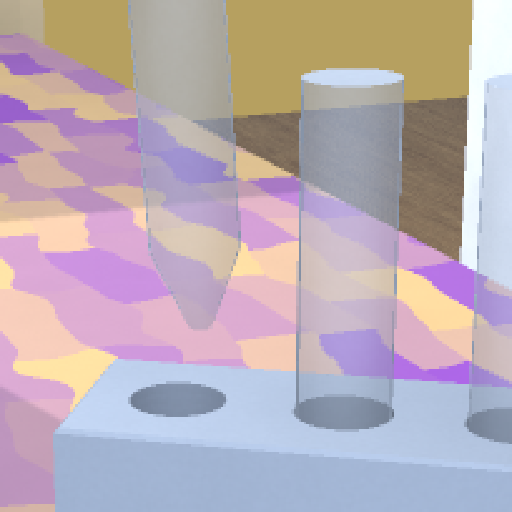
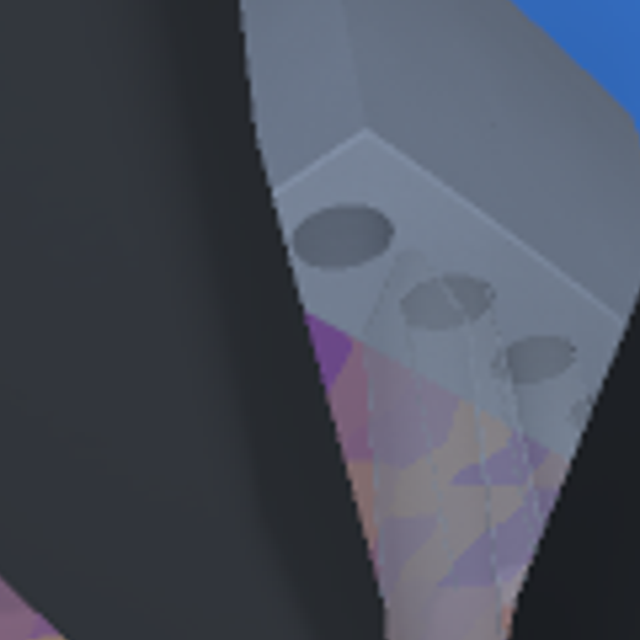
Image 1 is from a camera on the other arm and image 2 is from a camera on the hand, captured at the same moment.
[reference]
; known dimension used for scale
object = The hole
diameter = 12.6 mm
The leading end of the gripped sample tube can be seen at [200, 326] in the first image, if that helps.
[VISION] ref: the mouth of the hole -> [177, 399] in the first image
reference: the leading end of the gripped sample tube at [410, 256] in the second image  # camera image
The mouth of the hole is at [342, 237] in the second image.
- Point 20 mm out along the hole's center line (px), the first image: [176, 248]
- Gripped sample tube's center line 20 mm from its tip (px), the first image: [189, 178]
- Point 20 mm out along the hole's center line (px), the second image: [365, 372]
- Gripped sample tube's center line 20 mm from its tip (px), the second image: [423, 399]
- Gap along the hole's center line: 7.3 mm
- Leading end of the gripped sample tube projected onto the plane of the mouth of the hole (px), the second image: [400, 209]
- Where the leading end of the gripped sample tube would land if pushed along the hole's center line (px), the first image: [200, 379]
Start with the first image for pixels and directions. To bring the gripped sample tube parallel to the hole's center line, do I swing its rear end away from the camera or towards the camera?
Away
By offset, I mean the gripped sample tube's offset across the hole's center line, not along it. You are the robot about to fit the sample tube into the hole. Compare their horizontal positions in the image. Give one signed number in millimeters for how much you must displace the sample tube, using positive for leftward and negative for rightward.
+3.0 mm
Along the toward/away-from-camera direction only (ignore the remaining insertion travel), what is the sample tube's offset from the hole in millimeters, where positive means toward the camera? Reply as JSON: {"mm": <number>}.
{"mm": -7.7}
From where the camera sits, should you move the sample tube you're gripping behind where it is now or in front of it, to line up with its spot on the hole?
In front
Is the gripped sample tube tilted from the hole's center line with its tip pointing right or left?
Right
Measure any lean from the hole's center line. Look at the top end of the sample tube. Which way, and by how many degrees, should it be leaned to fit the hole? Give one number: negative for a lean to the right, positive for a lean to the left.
-3.9°
